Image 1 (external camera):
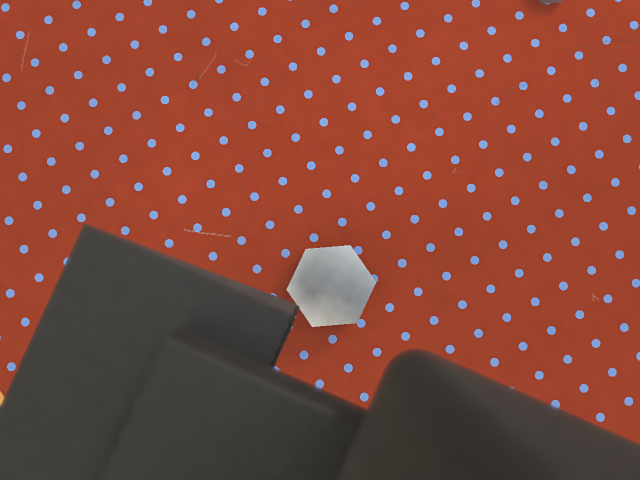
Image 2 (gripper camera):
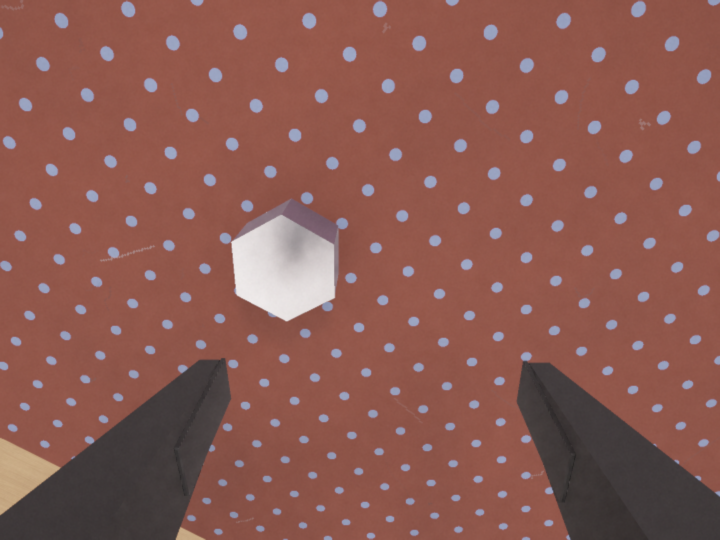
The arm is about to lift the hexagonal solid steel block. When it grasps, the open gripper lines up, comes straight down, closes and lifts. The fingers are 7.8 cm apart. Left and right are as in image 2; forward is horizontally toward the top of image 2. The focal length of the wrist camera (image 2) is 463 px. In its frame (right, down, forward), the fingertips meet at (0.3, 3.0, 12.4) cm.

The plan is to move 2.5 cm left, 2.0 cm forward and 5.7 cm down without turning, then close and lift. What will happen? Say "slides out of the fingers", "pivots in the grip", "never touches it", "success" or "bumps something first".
success

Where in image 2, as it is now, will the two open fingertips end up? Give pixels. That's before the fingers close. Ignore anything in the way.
(200, 238) and (412, 239)
